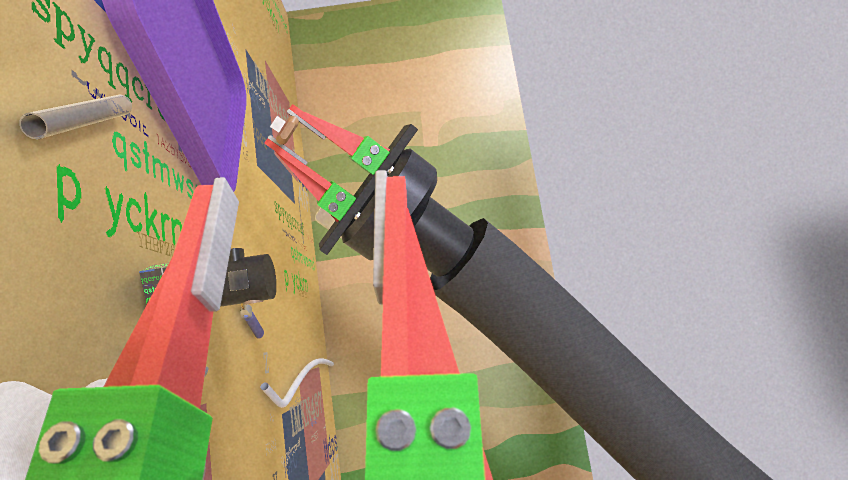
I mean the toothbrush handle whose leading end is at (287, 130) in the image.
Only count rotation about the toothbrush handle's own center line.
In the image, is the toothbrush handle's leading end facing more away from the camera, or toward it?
toward
